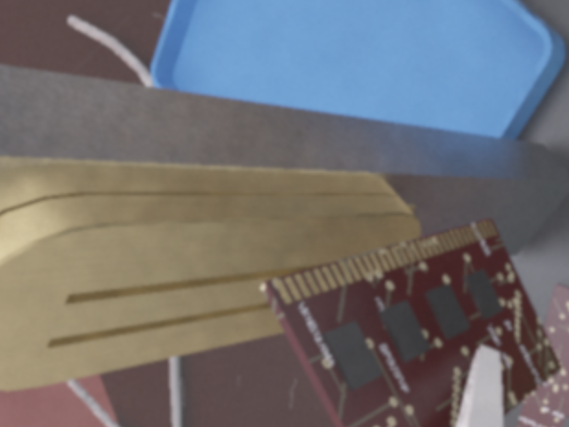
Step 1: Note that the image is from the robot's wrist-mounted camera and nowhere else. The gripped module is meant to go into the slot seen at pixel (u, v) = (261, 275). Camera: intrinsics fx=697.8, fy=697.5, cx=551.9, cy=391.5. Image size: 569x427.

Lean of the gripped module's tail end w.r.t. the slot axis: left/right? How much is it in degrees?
Left, 14°

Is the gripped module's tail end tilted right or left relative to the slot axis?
Left

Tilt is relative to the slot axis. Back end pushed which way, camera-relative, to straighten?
Toward the camera.

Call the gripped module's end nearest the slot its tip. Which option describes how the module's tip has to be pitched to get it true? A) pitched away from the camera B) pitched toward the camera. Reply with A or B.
A

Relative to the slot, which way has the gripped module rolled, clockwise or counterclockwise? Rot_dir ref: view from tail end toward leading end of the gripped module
Counterclockwise
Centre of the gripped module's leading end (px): (400, 243)
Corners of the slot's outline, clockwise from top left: (74, 293), (381, 257), (376, 263), (70, 303)
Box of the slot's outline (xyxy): [70, 257, 381, 303]
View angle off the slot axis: 62°
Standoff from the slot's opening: 11.6 mm
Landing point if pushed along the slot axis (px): (361, 198)
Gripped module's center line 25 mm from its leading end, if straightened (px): (488, 343)
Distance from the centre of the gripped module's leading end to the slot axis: 23.1 mm
